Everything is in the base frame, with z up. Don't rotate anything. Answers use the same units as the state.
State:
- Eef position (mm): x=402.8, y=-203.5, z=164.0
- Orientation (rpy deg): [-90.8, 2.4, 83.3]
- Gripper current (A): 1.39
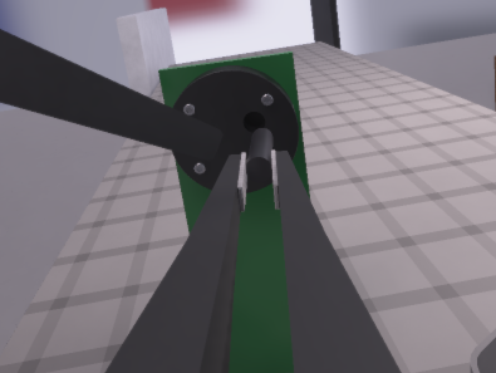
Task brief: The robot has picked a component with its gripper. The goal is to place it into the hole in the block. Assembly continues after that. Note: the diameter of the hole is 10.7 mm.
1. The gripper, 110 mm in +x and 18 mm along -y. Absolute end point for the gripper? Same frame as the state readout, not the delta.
x=512.8, y=-221.5, z=164.0

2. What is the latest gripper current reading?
1.39 A
